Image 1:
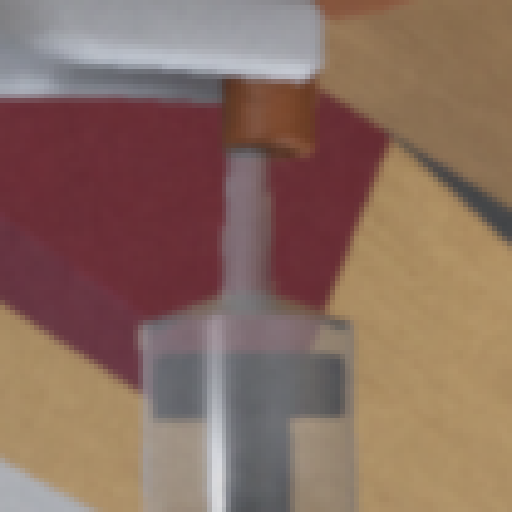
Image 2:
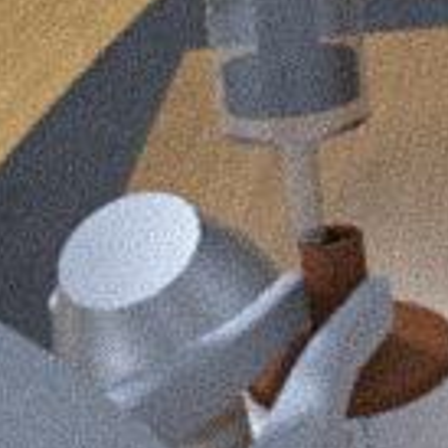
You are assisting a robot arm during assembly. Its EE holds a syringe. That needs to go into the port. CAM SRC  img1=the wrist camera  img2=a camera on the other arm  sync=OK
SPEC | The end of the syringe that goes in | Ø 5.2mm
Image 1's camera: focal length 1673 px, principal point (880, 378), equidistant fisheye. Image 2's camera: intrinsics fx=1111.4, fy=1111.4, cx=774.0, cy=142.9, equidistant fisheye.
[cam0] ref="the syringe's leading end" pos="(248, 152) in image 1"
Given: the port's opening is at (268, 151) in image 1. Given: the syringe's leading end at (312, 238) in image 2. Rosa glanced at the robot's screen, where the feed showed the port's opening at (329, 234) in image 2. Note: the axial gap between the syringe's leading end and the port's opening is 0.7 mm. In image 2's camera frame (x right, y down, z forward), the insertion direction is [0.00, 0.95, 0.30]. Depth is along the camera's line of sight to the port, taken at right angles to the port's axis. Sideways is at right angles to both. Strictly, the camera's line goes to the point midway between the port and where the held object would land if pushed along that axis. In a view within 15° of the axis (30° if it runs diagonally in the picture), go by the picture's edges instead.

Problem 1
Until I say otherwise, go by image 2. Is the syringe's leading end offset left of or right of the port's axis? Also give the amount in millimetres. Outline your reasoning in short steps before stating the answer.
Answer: Leading end at (312, 238), port at (329, 234)
Gap along the axis ≈ 0.7 mm
Pushed straight in, it lands at (312, 242)
Its miss has a component of 17.9 px left
Scale that way ≈ 6.52 px/mm
Offset = 17.9 / 6.52 = 2.7 mm
=> Left, 2.7 mm
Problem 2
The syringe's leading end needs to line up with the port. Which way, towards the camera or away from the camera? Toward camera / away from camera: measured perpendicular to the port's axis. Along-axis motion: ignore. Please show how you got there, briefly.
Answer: Image 2: leading end at (312, 238), port at (329, 234)
Image 1: leading end at (248, 152), port at (268, 151)
Let g be the gap along the axis, d the offset away from image 2's camera, and s the offset to the right in image 2
s ≈ -2.7 mm
In image 2 it looks -0.2 mm out along the axis: 0.94 g + 0.35 d = -0.2
In image 1 it looks -2.0 mm across the axis (right is positive): 0.99 d - 0.15 s = -2.0
Solving: g = 0.7 mm, d = -2.4 mm
=> Away
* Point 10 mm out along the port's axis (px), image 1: (267, 246)
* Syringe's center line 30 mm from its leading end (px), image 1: (249, 445)
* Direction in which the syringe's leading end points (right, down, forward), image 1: [-0.03, -1.00, 0.05]
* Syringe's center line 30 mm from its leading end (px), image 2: (286, 39)
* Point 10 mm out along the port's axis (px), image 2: (321, 171)
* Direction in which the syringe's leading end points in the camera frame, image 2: [0.00, 0.95, 0.30]
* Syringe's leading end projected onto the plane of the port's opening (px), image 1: (249, 146)
